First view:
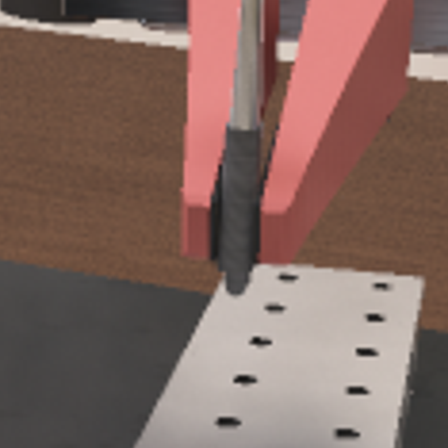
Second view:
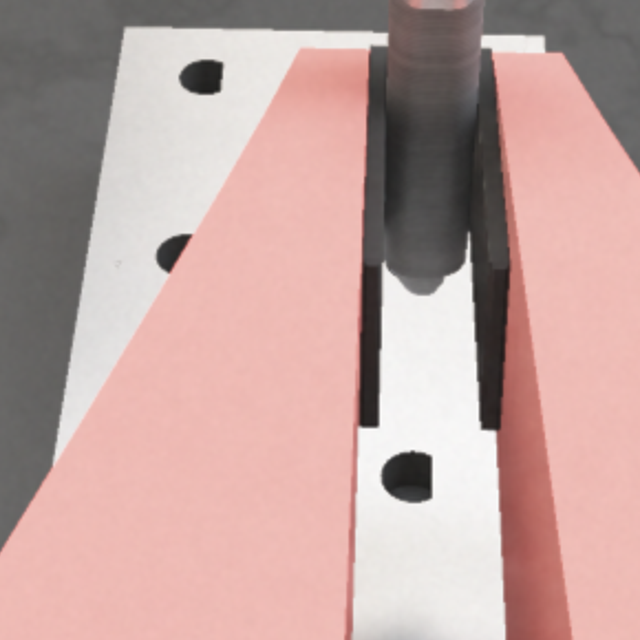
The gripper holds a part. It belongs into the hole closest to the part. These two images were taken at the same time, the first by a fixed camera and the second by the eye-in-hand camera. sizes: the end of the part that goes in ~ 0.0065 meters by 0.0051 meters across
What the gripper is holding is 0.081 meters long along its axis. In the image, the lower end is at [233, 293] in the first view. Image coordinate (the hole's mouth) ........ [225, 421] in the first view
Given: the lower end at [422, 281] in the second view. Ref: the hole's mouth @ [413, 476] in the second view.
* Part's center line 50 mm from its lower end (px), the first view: [249, 57]
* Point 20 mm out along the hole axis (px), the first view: [231, 333]
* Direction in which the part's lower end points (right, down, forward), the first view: [-0.07, 0.94, 0.35]
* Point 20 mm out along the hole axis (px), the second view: [419, 345]
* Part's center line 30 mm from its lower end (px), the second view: [434, 27]
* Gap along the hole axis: 28.8 mm
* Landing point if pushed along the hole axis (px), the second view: [413, 476]
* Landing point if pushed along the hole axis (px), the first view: [225, 421]
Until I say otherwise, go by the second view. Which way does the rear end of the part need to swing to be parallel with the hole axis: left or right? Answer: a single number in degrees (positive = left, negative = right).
0
